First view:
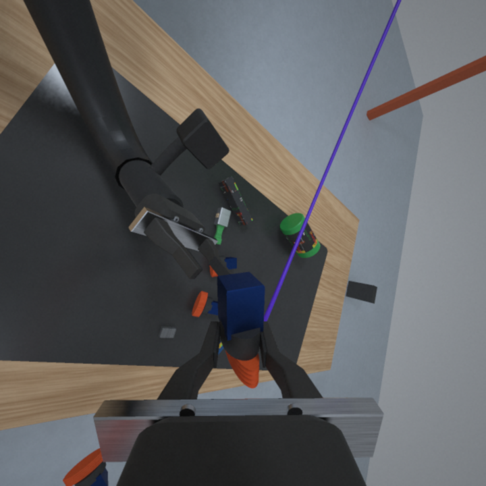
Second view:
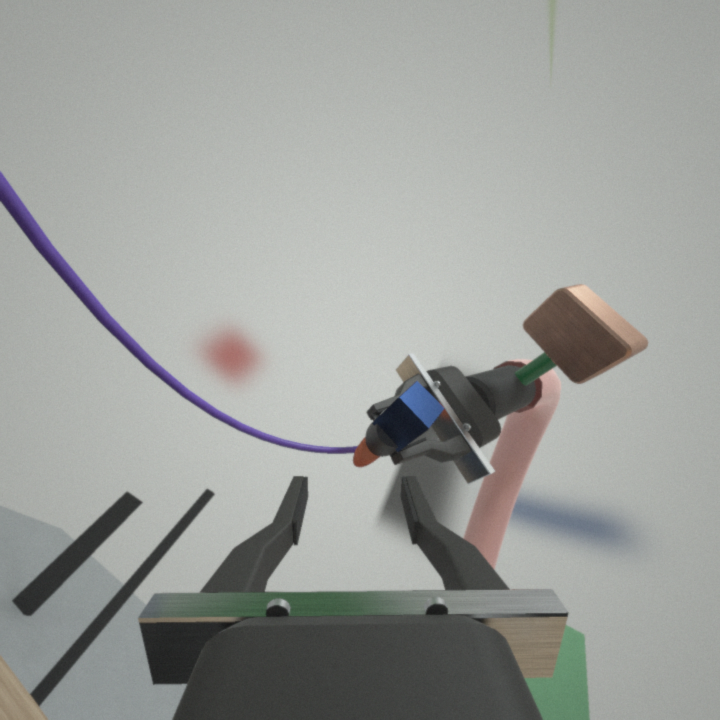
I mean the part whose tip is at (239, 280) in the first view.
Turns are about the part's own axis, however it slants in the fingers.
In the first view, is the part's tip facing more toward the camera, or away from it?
toward
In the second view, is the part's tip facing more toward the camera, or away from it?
toward
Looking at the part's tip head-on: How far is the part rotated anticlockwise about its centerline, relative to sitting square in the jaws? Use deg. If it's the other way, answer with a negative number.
19.1
